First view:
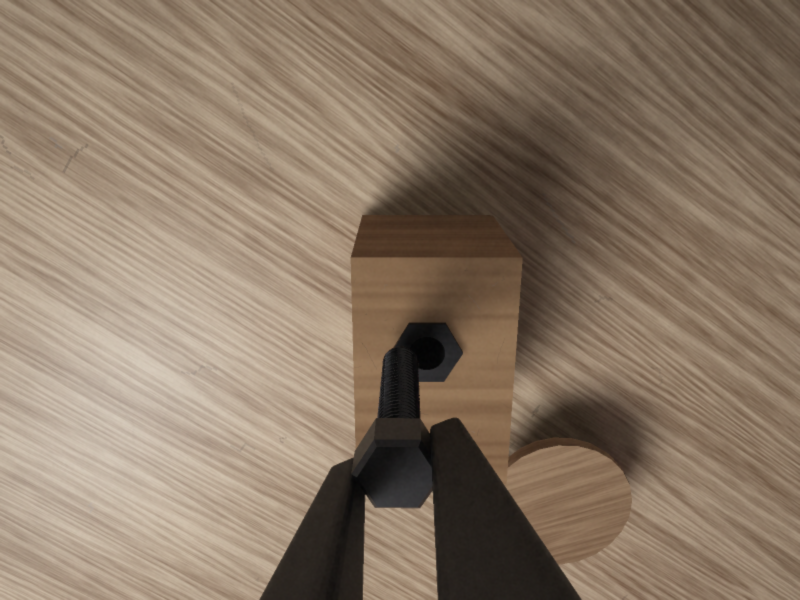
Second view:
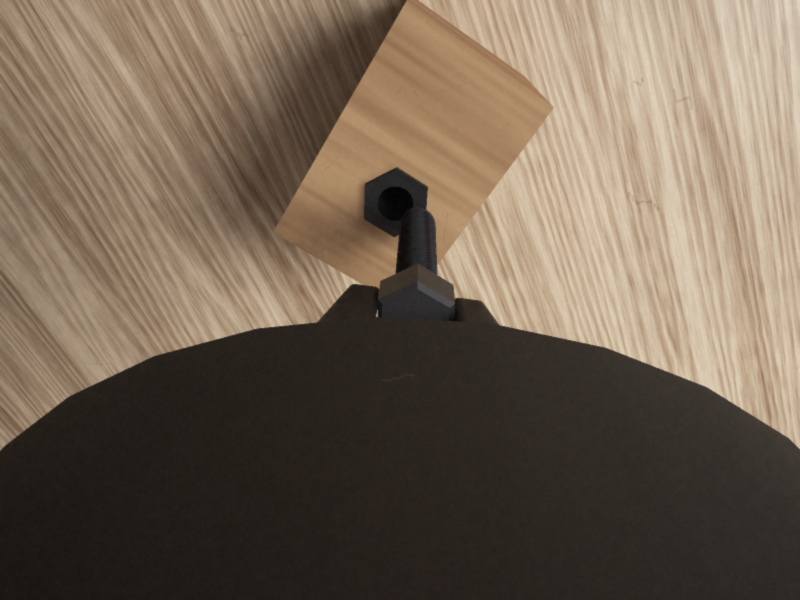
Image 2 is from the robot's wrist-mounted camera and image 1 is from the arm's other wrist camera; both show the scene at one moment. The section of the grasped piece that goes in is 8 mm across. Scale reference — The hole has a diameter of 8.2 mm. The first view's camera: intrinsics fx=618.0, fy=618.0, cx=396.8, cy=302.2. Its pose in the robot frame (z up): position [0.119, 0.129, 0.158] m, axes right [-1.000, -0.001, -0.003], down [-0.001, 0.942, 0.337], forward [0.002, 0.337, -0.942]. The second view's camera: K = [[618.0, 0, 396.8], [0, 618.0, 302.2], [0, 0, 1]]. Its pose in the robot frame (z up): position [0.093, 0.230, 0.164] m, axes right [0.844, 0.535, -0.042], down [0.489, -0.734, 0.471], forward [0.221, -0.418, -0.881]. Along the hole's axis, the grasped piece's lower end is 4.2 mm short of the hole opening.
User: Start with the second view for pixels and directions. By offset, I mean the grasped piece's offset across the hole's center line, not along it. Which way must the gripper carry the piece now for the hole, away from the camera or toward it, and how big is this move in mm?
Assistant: Toward the camera, 2.7 mm.
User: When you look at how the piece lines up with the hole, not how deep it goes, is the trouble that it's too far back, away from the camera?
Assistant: Yes
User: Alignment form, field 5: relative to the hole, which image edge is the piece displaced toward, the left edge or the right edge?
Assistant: Right edge
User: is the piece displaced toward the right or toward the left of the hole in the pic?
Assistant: toward the right
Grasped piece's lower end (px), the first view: [400, 362]
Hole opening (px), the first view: [426, 353]
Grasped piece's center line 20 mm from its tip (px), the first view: [399, 405]
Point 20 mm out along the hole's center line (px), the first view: [431, 395]
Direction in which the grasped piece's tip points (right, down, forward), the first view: [0.01, -0.32, 0.95]
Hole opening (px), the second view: [395, 203]
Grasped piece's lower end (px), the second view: [417, 223]
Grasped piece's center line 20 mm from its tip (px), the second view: [416, 262]
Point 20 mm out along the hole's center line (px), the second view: [390, 237]
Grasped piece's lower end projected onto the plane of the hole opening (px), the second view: [418, 217]
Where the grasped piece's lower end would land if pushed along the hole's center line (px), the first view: [400, 354]
